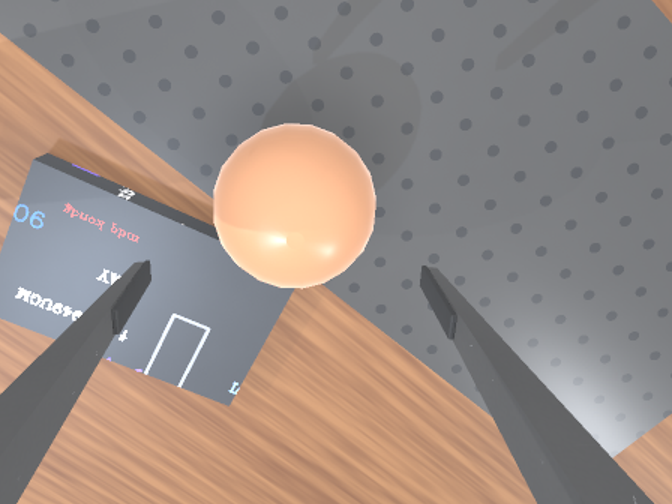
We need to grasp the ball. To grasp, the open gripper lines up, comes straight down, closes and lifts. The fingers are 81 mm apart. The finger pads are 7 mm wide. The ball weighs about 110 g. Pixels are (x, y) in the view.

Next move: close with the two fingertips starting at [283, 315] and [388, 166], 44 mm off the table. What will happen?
It slips out as the fingers close.
